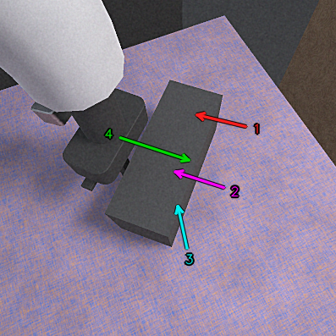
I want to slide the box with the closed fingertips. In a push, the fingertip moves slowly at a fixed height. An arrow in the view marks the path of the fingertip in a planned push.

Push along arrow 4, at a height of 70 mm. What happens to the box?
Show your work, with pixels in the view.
The push goes from [120, 137] to [188, 160].
In the view, it goes mostly right.
The center of mass is at [170, 163]. Projected to the push's height, it's at [169, 153].
The push's line passes through the center of mass.
Pushing right, through the center of mass, slides it with almost no turn.
Answer: It slides along with almost no turn.
